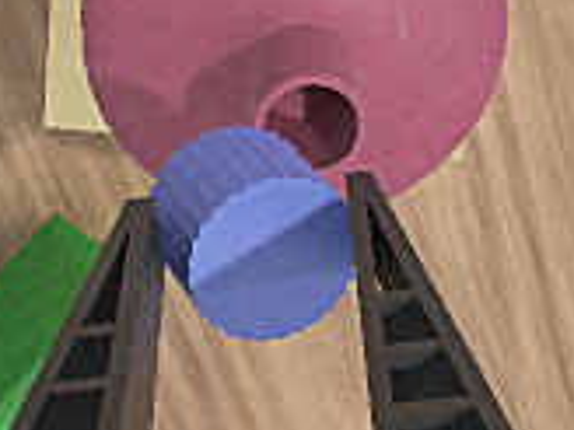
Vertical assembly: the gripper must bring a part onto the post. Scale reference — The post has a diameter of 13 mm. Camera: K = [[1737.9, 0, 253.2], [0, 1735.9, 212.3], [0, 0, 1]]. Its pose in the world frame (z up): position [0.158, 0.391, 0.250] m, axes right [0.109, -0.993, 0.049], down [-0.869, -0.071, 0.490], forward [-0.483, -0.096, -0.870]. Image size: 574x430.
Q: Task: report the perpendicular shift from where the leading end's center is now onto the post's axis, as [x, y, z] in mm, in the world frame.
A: [2.6, -9.3, 0.0]
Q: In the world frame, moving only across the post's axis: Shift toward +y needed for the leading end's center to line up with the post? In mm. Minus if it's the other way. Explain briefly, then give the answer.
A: Move to the right ≈ 9.7 mm, along [0.22, -0.98, 0.00]
Move further from the camera ≈ -0.4 mm, along [-0.98, -0.22, 0.00]
y: 9.7 × -0.98 + -0.4 × -0.22 = -9.4 mm
So: -9.4
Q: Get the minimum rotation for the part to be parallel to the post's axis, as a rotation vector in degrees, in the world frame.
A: [-16, -6, 0]
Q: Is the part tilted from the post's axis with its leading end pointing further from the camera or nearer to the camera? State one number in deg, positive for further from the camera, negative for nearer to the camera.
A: 2
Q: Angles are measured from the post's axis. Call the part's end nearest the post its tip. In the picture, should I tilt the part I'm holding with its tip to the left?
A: No
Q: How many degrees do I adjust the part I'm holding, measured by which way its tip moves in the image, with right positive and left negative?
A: 17°
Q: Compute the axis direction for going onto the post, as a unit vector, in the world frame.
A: [0.00, 0.00, -1.00]
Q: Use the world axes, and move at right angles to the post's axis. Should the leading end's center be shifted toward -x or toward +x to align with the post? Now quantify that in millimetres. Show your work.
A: Move to the right ≈ 9.7 mm, along [0.22, -0.98, 0.00]
Move further from the camera ≈ -0.4 mm, along [-0.98, -0.22, 0.00]
x: 9.7 × 0.22 + -0.4 × -0.98 = 2.5 mm
So: +x, 2.5 mm
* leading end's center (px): x=229, y=205
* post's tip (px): x=311, y=128
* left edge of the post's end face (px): x=252, y=135
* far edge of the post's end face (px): x=316, y=179
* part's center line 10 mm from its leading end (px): x=262, y=245
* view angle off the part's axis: 31 degrees
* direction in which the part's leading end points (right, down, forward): [-0.34, -0.40, 0.85]
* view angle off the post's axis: 27 degrees
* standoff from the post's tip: 14.2 mm
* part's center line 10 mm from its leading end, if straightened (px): x=232, y=254
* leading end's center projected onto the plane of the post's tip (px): x=224, y=142
